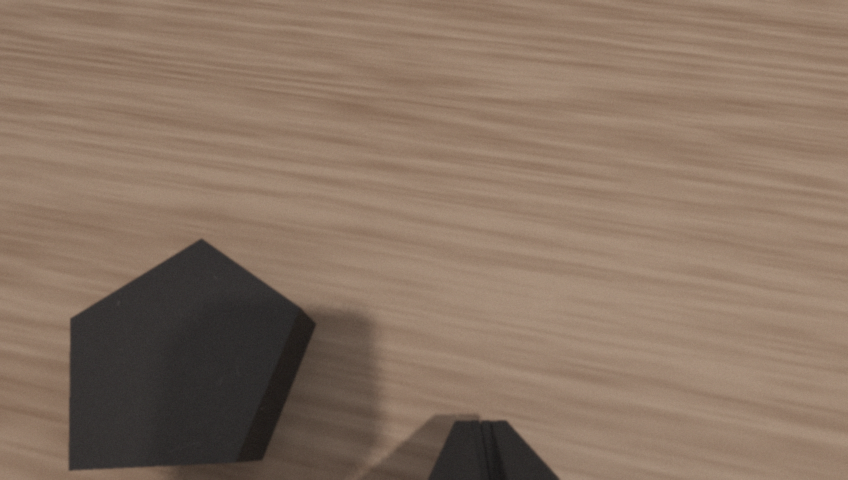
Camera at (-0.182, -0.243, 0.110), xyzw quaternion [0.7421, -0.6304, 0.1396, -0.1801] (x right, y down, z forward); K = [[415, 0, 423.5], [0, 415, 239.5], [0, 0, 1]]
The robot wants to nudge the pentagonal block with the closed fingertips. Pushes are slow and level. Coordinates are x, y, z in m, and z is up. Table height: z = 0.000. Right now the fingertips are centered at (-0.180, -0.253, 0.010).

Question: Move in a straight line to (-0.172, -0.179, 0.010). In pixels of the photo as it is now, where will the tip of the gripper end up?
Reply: (177, 351)

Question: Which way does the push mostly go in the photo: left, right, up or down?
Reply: left

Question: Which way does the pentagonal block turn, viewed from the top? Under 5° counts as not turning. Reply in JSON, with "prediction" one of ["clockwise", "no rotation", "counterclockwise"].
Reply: {"prediction": "no rotation"}
